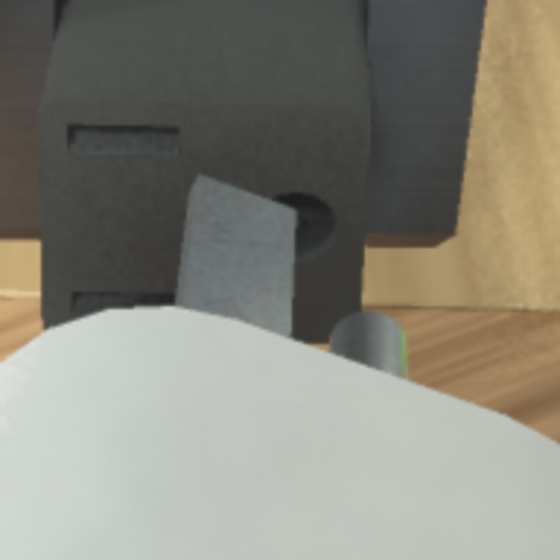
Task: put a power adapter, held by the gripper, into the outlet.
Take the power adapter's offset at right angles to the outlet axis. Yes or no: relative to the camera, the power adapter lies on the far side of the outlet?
Yes

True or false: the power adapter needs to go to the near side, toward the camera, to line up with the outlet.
True

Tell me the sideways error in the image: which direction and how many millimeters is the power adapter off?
Right, 5.0 mm

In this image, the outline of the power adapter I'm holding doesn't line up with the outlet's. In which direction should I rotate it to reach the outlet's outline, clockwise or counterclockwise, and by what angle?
Counterclockwise, 21.3°.
